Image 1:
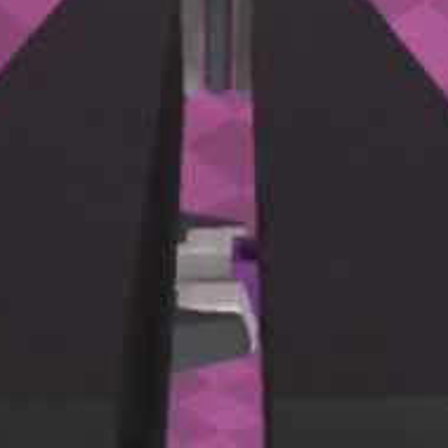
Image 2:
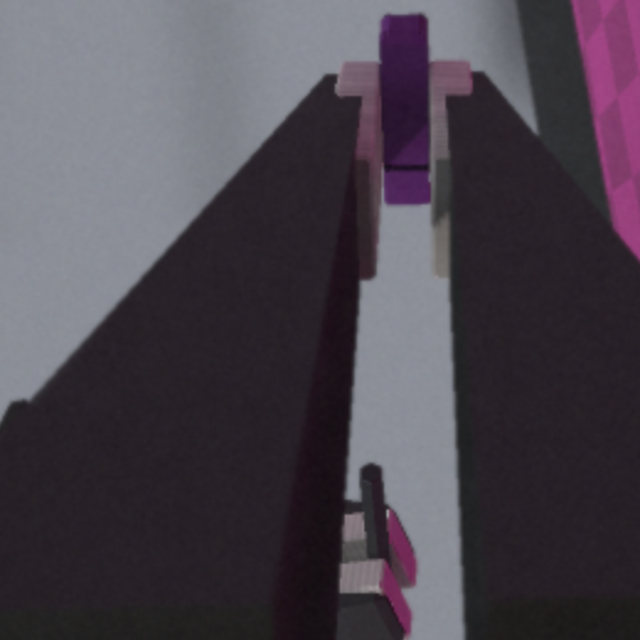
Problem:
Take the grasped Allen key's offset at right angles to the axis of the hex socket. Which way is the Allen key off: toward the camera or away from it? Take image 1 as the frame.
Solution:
Toward the camera, 7.9 mm.
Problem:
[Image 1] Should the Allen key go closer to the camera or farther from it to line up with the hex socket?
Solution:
Farther
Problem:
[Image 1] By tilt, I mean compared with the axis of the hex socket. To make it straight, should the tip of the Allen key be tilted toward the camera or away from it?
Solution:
The tip should be tilted 2° away from the camera.
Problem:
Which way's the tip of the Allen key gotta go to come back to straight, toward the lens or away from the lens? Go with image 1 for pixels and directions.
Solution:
Away
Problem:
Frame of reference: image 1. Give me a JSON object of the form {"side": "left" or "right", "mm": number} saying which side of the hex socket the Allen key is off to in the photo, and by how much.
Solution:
{"side": "left", "mm": 5.8}
